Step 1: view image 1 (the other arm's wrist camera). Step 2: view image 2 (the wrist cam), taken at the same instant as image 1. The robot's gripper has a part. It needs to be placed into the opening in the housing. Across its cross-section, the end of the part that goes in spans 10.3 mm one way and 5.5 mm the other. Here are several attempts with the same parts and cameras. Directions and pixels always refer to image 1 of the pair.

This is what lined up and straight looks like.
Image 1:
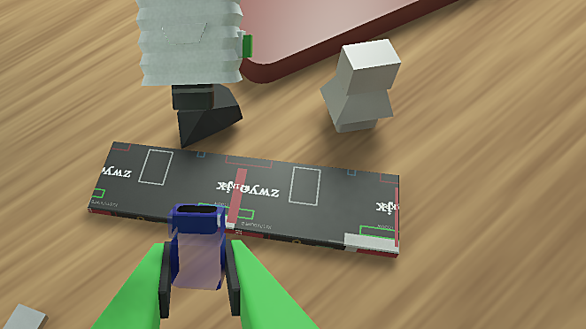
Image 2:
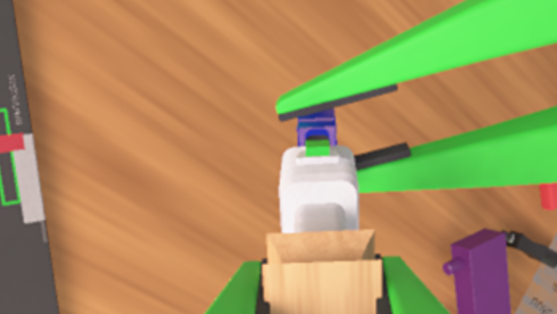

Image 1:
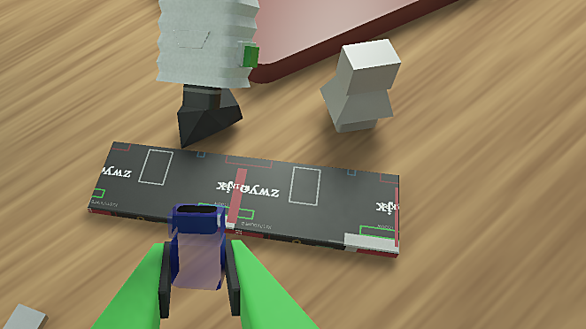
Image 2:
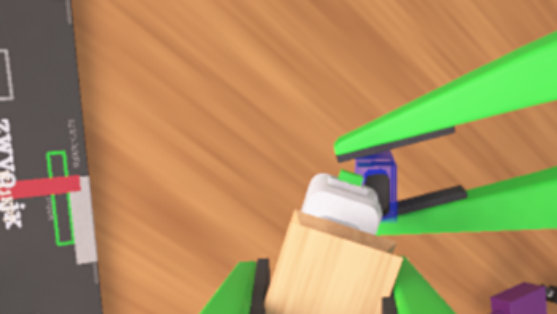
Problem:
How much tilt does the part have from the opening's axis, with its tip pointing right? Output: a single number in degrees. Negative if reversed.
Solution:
-6
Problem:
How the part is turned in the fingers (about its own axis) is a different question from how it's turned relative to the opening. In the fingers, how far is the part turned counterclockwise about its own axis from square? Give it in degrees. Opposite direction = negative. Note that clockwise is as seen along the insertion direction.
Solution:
-20
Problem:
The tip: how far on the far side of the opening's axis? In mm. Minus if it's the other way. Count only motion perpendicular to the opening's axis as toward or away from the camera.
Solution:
+11.9

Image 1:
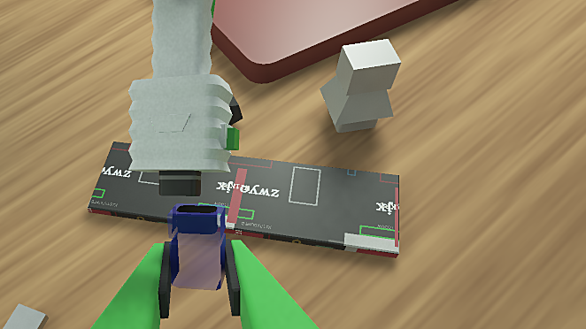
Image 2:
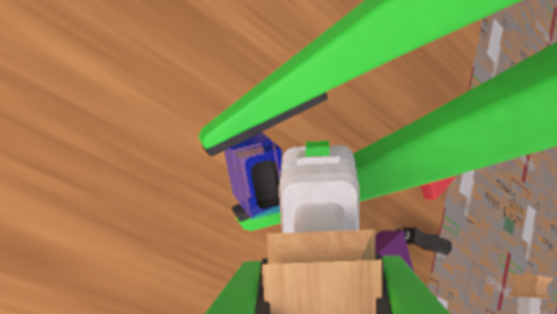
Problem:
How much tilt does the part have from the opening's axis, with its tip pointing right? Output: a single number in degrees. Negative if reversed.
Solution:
-3
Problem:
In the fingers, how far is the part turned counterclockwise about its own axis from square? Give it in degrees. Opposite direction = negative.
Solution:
0
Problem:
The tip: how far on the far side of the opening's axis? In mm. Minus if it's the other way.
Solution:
-9.3

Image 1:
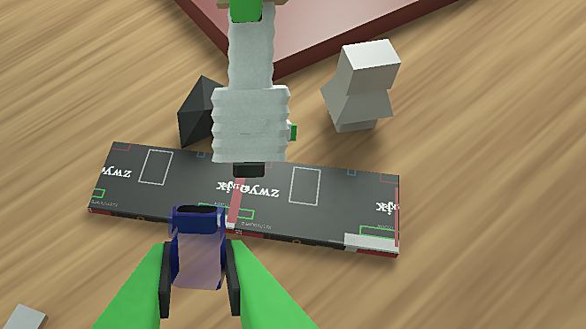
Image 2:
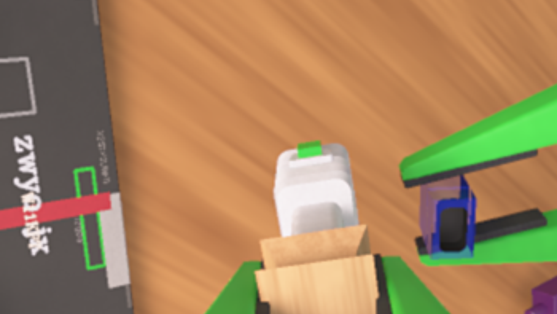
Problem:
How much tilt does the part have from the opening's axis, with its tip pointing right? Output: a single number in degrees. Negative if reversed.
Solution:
0
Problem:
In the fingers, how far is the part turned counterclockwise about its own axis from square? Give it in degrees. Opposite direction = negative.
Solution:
+7
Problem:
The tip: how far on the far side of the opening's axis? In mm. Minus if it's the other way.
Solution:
+28.7

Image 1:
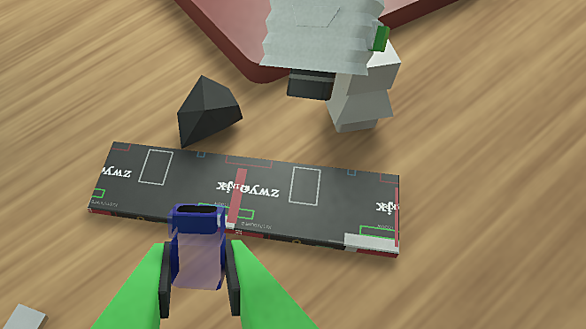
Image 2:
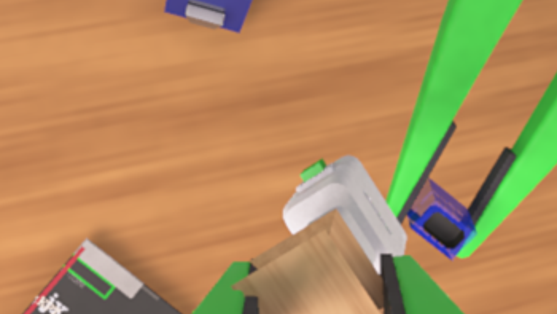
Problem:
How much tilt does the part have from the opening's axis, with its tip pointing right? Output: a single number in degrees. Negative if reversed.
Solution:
-8
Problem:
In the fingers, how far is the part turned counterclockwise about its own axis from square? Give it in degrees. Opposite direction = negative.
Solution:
+31
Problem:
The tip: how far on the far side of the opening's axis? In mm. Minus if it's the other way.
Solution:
-0.1

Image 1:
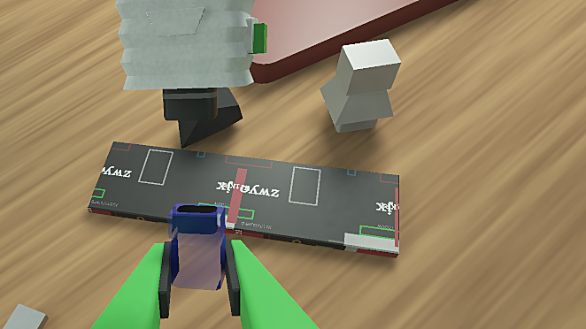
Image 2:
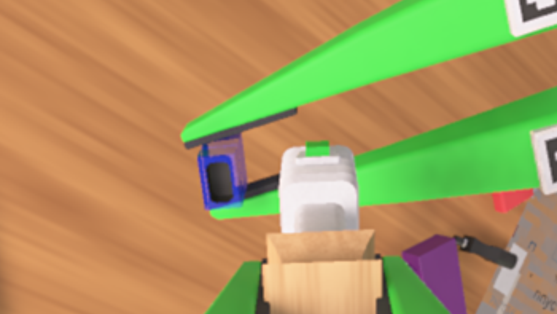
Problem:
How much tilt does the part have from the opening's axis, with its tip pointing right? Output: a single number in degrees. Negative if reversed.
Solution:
0
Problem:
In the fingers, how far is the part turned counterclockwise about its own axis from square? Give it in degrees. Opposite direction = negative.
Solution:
0
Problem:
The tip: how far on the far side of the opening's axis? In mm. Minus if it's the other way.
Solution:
-26.4
